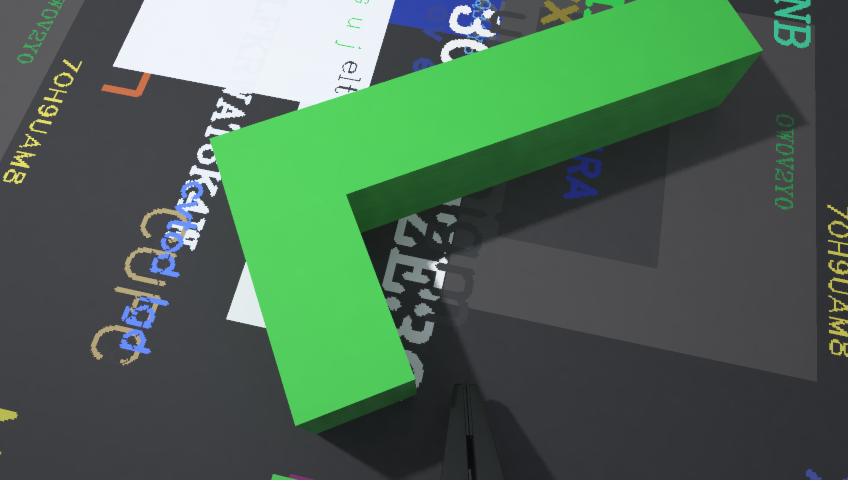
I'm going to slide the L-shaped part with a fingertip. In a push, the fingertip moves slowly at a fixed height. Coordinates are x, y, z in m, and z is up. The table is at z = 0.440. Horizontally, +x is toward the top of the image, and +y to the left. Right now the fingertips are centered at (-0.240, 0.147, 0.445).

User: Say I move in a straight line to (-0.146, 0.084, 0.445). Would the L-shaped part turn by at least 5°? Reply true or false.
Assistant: true
